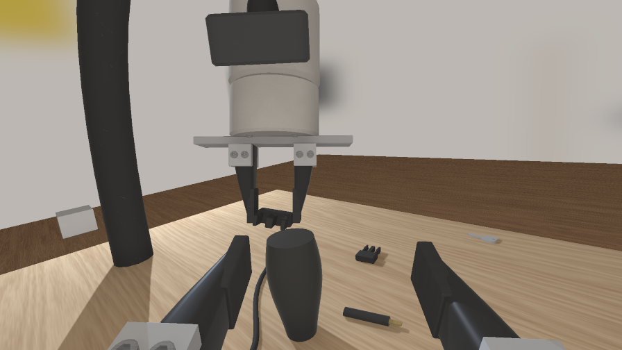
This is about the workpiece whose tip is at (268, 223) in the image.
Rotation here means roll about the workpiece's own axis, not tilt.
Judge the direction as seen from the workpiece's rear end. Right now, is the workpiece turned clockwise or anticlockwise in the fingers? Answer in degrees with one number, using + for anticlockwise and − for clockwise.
9
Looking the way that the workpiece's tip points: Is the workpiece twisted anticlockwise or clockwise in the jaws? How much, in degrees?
anticlockwise, 9°
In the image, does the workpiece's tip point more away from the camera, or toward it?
toward
